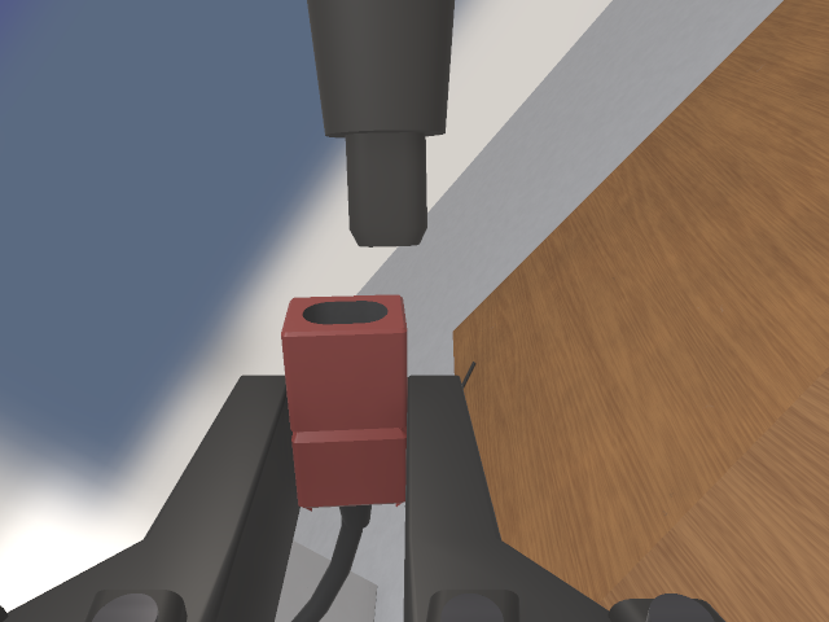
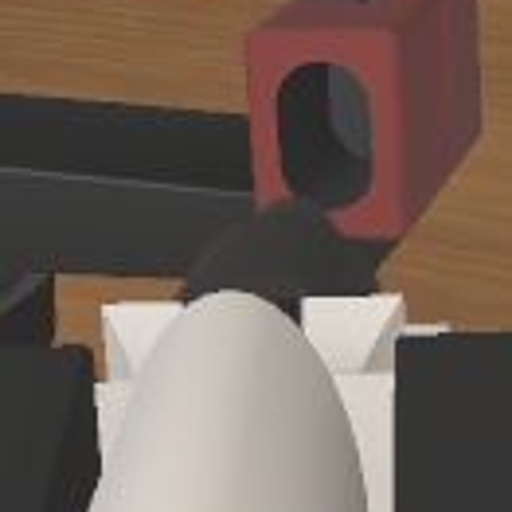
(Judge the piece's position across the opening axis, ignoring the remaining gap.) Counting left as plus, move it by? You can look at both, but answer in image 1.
5.5 mm
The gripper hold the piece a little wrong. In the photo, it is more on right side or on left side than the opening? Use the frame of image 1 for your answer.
Right side
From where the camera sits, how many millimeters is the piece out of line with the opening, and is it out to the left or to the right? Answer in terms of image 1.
5.5 mm, to the right
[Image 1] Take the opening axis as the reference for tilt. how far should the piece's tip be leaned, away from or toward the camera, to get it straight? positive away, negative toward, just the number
+14°
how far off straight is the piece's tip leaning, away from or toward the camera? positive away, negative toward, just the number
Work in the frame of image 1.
-14°
